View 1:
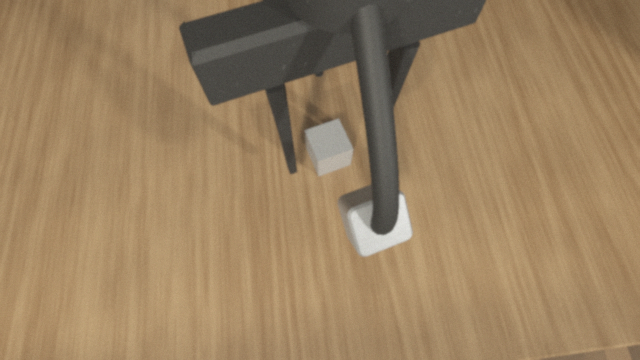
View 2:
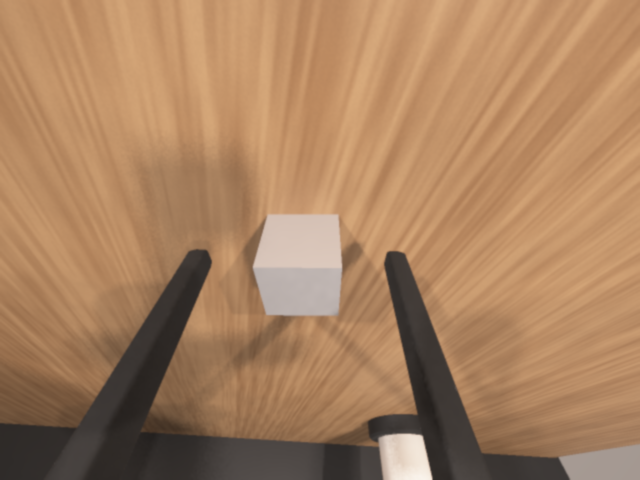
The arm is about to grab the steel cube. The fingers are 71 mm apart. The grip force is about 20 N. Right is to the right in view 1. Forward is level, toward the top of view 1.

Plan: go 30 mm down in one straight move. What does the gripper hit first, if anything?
The table
